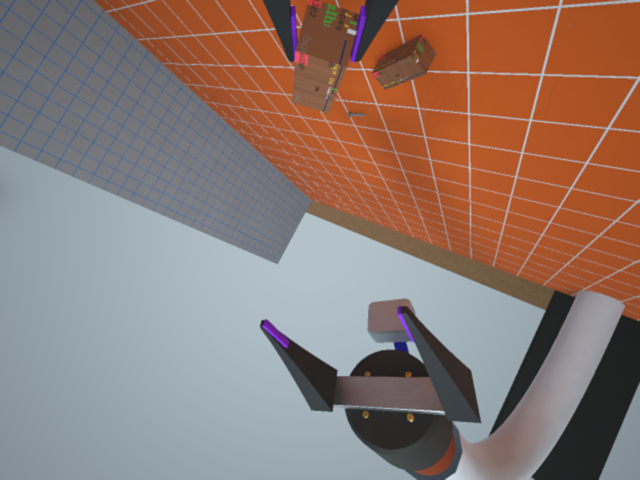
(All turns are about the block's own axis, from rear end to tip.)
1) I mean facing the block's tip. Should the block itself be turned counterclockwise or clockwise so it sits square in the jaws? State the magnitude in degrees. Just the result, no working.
Clockwise, 15 degrees
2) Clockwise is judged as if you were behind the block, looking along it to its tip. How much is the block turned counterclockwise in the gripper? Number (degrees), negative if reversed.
-15
